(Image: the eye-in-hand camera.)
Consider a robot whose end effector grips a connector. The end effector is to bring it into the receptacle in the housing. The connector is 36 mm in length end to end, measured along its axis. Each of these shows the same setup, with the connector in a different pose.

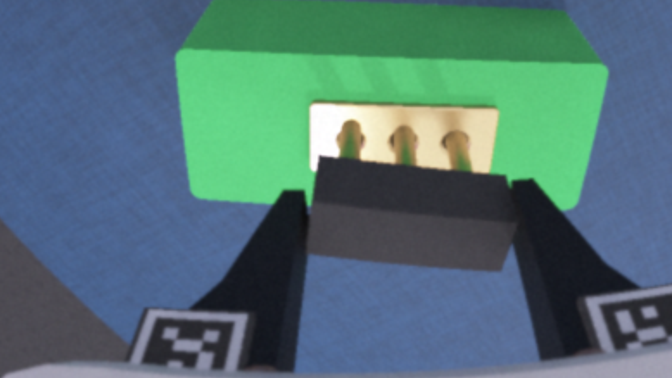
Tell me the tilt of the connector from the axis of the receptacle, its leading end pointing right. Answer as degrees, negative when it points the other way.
0

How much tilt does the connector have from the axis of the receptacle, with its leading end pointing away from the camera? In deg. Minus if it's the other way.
0

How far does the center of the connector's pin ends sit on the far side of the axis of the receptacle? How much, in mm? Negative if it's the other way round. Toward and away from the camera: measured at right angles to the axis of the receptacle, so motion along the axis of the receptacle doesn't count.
-2.5
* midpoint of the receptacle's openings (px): (403, 142)
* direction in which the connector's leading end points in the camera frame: [0.02, -0.38, 0.92]
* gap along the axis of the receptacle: 0.1 mm

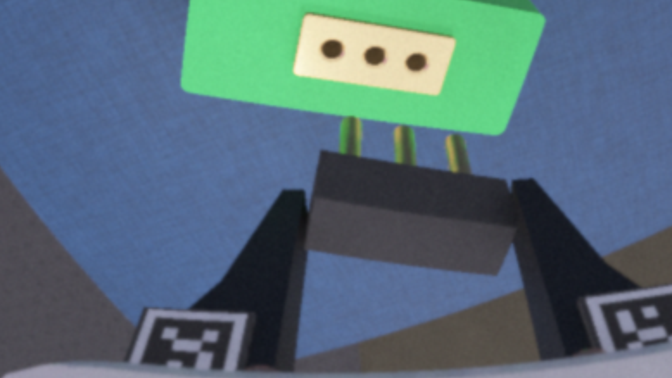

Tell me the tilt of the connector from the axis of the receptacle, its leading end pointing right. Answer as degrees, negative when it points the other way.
6

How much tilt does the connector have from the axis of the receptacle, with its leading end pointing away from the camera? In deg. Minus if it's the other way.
4

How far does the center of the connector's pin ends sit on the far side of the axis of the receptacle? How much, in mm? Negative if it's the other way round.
0.9
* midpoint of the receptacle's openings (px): (375, 57)
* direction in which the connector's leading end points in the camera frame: [0.02, -0.38, 0.92]
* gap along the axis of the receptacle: 36.3 mm

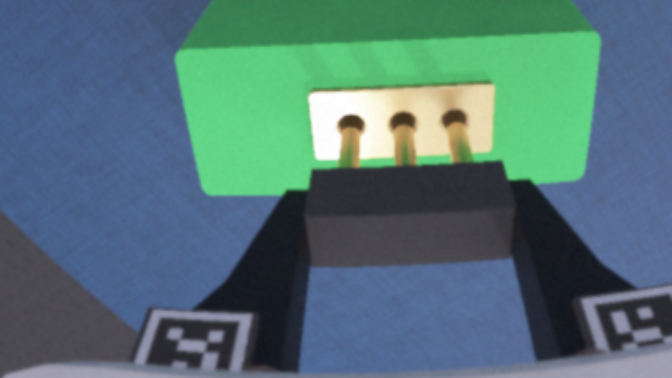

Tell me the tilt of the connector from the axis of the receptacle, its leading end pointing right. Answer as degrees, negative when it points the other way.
0

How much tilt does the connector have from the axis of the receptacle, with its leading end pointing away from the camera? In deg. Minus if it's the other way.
0

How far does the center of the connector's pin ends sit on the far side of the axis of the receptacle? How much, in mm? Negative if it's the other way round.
0.0
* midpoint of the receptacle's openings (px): (403, 124)
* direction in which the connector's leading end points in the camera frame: [0.02, -0.38, 0.92]
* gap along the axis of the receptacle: 4.1 mm

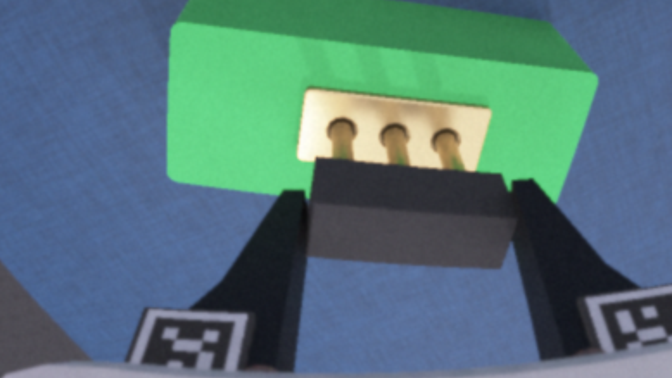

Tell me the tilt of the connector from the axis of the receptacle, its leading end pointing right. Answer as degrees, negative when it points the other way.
0

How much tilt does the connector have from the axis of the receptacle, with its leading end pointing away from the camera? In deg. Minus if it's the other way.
0

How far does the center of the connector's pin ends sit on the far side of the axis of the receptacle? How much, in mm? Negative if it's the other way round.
0.0
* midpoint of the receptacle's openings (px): (394, 136)
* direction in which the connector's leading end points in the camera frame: [-0.05, -0.36, 0.93]
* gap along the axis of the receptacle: 0.2 mm

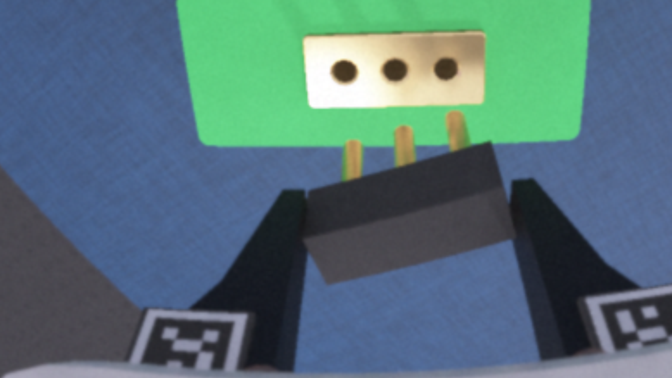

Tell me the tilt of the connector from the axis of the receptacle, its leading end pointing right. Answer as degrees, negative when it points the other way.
-3

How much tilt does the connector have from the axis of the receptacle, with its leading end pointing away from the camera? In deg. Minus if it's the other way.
-3

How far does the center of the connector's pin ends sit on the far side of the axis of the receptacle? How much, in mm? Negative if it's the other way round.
10.4
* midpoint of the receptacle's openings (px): (395, 71)
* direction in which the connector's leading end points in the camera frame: [0.02, -0.38, 0.92]
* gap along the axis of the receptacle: 11.0 mm
